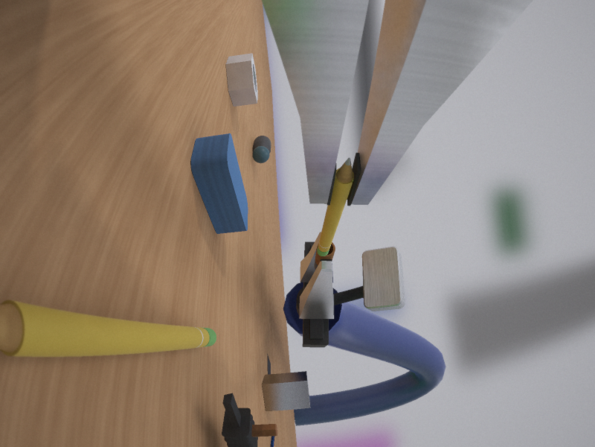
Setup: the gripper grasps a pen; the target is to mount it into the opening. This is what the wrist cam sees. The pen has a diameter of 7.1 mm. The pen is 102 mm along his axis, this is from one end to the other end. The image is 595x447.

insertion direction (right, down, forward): [0.00, 0.43, 0.90]
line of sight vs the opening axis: 22°
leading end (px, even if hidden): (322, 251)
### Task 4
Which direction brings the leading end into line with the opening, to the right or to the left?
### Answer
right
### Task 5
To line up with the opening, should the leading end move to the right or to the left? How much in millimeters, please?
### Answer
1.8 mm right
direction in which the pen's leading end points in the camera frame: [-0.01, 0.38, 0.93]
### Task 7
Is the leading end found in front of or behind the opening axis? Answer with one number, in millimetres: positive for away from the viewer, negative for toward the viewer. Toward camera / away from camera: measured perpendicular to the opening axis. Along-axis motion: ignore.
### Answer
-6.2
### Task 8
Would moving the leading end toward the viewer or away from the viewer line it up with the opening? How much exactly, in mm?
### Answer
6.2 mm away
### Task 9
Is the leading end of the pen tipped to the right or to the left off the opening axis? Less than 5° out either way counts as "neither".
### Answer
neither
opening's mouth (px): (326, 248)
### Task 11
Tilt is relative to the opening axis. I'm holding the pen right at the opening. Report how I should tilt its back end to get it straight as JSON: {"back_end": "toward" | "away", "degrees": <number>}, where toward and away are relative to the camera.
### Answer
{"back_end": "away", "degrees": 3}
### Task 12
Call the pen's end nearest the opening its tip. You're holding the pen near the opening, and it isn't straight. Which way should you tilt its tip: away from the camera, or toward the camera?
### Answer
toward
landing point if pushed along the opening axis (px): (321, 256)
